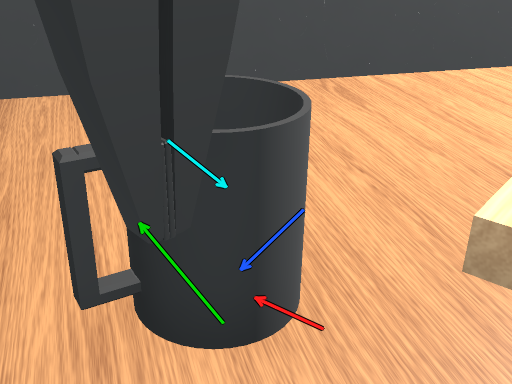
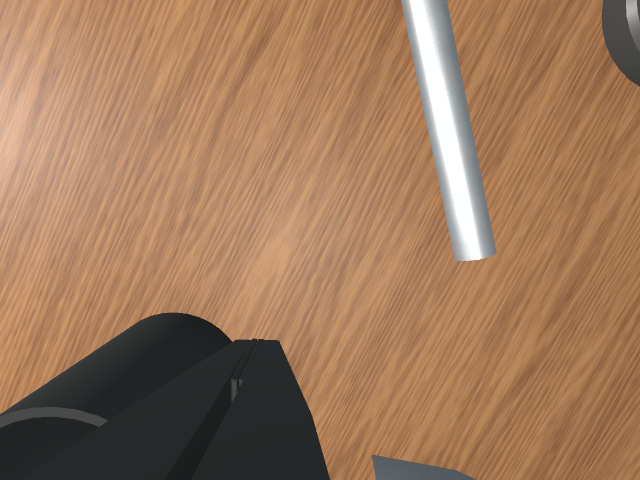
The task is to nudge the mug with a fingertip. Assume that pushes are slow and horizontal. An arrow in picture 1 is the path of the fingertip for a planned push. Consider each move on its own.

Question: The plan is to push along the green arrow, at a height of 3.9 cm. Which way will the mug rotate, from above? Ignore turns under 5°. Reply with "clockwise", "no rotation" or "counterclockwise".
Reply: clockwise

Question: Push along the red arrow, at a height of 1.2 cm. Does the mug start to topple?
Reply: No.
